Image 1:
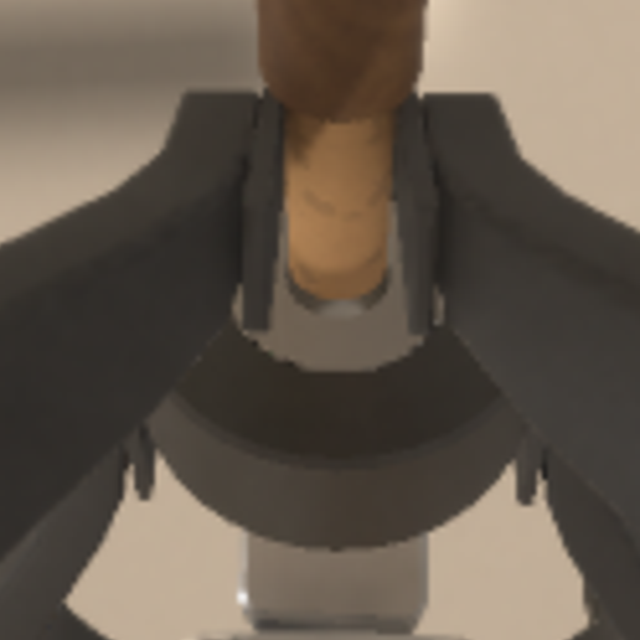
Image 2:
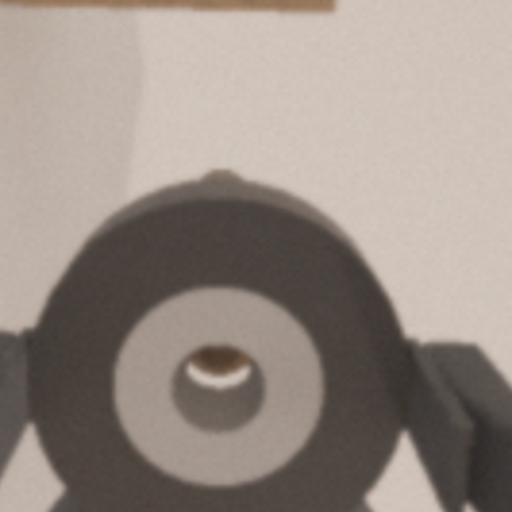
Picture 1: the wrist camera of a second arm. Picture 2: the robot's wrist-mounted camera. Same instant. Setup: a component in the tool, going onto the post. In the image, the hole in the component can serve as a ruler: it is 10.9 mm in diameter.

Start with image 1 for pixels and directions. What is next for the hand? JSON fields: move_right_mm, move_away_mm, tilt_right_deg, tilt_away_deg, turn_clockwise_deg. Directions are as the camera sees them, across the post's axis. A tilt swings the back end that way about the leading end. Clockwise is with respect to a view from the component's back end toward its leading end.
{"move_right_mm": 0.0, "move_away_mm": -0.1, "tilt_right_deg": 0, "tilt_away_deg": 0, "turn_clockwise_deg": 0}

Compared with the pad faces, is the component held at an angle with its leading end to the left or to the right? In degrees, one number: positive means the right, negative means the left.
-0.1
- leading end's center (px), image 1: [337, 274]
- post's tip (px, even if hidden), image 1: [337, 271]
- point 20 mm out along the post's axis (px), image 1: [336, 379]
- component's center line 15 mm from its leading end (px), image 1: [336, 356]
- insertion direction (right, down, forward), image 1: [-0.01, -0.70, -0.71]
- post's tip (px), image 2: [219, 345]
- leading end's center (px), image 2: [219, 346]
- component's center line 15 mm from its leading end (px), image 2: [218, 384]
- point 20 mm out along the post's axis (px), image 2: [218, 397]
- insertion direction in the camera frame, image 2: [0.01, -0.27, 0.96]
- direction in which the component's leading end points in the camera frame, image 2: [0.02, -0.27, 0.96]
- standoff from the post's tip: 0.6 mm
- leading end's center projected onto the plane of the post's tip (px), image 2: [219, 345]
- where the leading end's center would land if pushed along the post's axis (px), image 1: [337, 271]
